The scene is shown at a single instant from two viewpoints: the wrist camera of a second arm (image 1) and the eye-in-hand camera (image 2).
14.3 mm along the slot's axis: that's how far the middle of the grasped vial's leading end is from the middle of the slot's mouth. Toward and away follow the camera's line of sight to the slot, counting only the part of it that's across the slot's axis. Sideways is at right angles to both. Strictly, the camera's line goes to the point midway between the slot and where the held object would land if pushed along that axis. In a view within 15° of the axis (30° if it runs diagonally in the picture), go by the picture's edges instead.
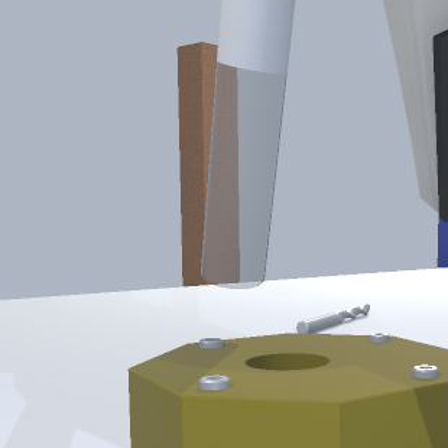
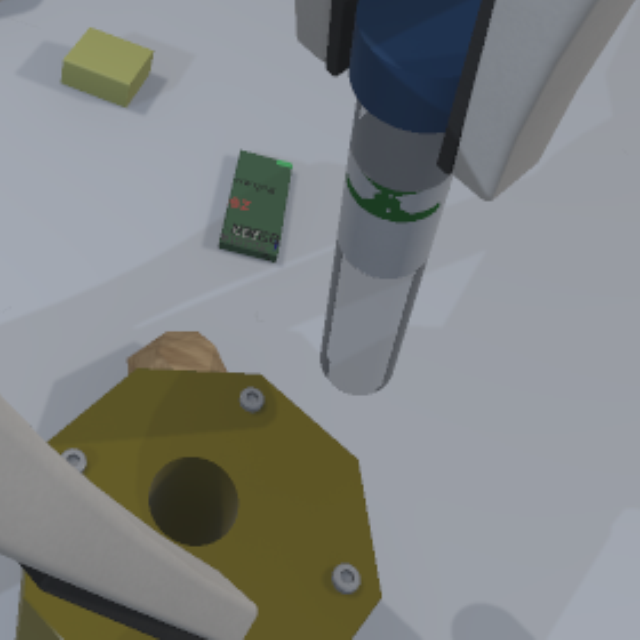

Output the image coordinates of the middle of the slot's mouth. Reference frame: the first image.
(288, 361)

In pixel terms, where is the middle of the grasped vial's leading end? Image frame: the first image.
(233, 278)

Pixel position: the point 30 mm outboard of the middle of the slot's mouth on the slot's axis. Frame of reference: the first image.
(287, 223)

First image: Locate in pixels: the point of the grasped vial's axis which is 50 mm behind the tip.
(250, 86)

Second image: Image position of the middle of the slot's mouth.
(193, 499)

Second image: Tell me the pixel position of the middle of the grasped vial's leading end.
(356, 361)

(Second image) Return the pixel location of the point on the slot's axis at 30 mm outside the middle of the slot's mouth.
(221, 421)

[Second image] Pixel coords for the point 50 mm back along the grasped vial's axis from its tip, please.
(381, 249)

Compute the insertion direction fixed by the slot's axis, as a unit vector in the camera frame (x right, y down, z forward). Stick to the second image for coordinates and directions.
[-0.21, 0.75, 0.63]

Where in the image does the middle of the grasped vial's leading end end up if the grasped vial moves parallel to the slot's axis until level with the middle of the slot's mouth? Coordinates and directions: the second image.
(339, 396)

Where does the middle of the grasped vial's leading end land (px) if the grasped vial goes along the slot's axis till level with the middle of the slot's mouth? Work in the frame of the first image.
(233, 332)

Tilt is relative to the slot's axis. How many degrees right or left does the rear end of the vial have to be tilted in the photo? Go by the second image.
6.5° right.

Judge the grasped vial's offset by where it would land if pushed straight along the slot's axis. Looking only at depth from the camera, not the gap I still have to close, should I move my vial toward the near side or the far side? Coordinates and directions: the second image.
Toward the near side.

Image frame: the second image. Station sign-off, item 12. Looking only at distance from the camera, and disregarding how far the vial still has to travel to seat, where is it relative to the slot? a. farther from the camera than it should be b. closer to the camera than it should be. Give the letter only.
a

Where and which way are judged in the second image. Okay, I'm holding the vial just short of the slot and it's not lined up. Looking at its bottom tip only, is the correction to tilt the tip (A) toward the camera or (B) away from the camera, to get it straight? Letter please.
A

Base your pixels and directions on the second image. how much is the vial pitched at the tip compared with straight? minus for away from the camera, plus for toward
-15.3°

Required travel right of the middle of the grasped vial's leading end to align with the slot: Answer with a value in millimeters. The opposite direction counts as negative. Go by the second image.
-19.5

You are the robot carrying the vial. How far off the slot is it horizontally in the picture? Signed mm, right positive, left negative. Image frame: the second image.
+19.5 mm
